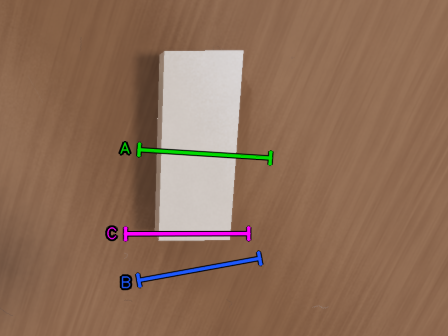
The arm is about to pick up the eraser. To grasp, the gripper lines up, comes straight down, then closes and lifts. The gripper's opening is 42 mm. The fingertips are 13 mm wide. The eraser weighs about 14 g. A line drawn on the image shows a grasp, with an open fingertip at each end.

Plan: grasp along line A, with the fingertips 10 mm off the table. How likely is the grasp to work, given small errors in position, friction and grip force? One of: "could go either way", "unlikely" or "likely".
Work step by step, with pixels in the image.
Open fingertips: [139, 149] and [270, 158]
Way in: clear.
The fingers overlap it by 3 mm from their tips.
Width at the pads: 23 mm
Once gripped, the pads press on it head-on.
Weight: about 14 g
Center of mass: [195, 148], 1 mm horizontally from the middle of where it's gripped
The pads can hold that.
Answer: likely
